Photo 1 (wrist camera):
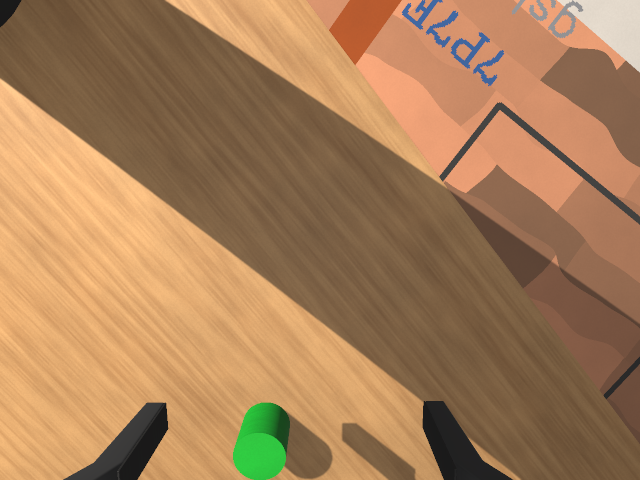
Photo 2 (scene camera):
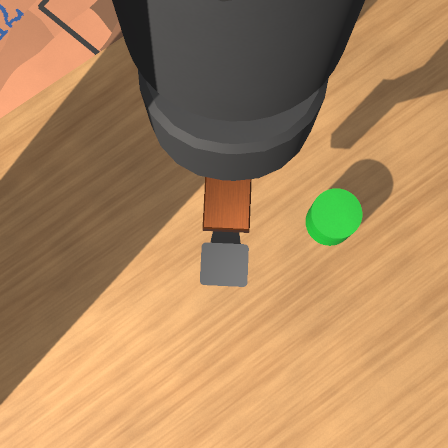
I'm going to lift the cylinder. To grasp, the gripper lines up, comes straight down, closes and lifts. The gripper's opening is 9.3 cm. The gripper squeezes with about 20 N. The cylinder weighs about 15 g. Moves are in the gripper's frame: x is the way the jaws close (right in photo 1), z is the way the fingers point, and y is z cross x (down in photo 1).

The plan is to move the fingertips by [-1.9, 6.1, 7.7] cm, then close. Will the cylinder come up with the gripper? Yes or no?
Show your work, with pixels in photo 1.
Open fingertips: [193, 430] and [351, 429]
Their height above the table: 0.5 cm
Way in: clear.
The fingers overlap it by 2.3 cm from their tips.
Width at the pads: 2.7 cm
Once gripped, the pads press on it head-on.
Weight: about 15 g
Center of mass: [263, 439], 0.1 cm horizontally from the middle of where it's gripped
The pads can hold that.
Answer: Yes
